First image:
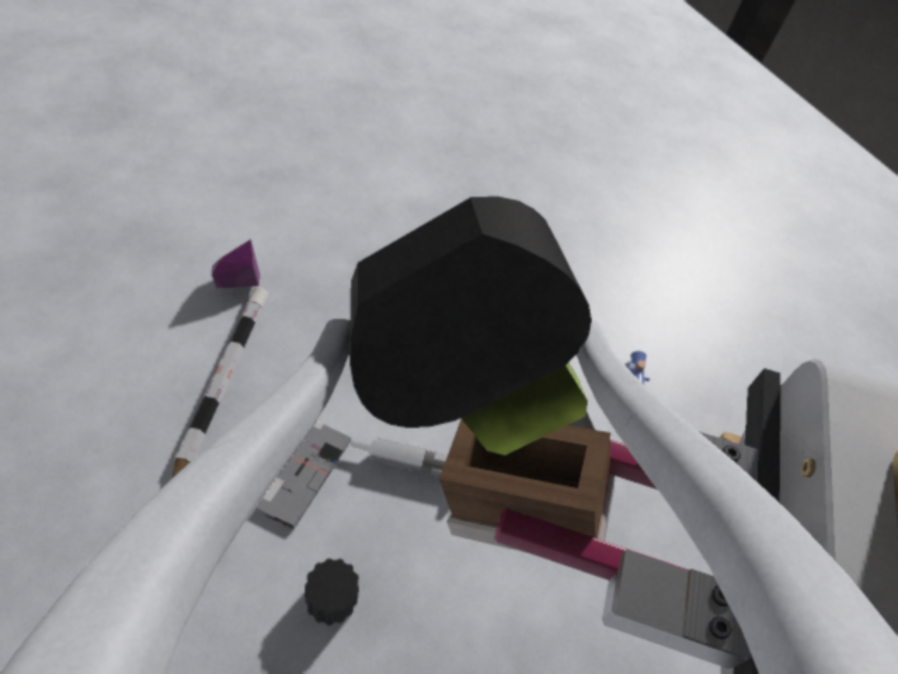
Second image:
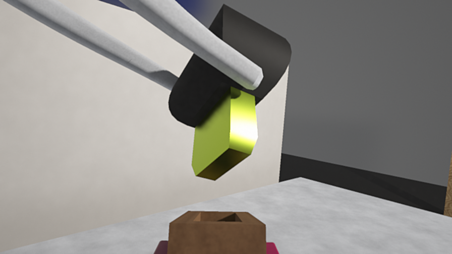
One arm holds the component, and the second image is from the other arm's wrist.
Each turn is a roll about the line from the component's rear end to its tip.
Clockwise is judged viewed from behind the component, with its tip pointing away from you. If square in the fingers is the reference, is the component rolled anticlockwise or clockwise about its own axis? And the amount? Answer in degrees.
anticlockwise, 8.6°

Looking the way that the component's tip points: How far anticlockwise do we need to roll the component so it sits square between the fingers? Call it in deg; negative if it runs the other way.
-8.6

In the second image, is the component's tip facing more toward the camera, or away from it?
toward
